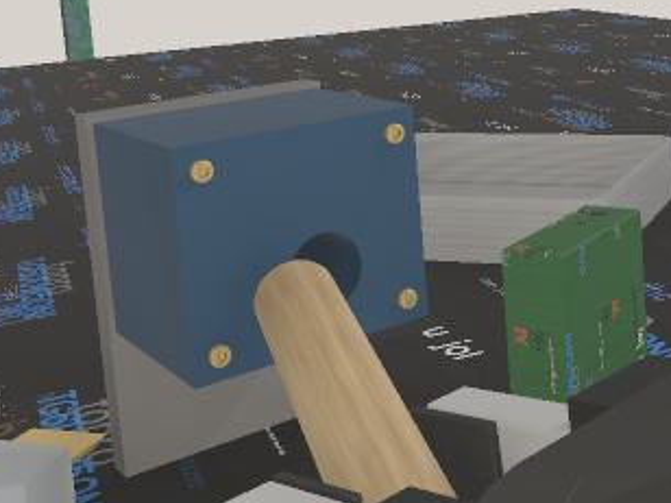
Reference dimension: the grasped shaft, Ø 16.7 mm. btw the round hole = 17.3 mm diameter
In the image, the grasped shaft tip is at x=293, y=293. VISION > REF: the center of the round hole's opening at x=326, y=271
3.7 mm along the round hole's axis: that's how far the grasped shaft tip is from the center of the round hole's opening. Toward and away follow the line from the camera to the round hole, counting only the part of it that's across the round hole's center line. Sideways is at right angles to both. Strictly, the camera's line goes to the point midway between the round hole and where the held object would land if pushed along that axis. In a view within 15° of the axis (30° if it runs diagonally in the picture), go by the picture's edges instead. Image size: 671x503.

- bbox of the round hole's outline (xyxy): [288, 232, 361, 311]
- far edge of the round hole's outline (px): x=356, y=286
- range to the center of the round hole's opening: 25.7 cm
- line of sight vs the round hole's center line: 31°
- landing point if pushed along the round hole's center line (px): x=285, y=289
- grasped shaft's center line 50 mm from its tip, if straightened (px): x=424, y=357
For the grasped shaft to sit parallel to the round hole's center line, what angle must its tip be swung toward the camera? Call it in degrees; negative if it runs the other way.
7
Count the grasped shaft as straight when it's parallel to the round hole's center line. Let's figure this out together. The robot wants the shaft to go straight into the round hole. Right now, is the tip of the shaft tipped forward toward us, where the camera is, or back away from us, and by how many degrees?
Back away from us, 7 degrees.
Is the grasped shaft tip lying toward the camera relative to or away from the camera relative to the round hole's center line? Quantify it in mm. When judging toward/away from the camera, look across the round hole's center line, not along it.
toward, 6.9 mm
